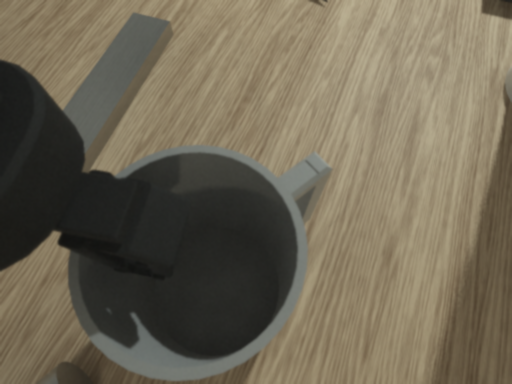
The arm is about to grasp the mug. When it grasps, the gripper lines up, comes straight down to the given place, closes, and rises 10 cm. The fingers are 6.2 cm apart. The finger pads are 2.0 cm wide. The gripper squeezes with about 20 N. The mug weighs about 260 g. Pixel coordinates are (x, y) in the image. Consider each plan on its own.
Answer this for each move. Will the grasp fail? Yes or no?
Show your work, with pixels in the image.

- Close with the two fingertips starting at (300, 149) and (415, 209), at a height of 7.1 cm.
Way in: clear.
The fingers overlap it by 1.7 cm from their tips.
They only catch its edge, so the first finger pushes it aside.
Answer: Yes

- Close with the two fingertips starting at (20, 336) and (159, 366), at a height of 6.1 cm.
Way in: a finger hits the mug at (132, 369).
Answer: Yes

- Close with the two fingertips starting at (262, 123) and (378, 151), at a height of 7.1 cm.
Way in: clear.
Between the pads: nothing. They close 0.9 cm to the side of it.
Answer: Yes
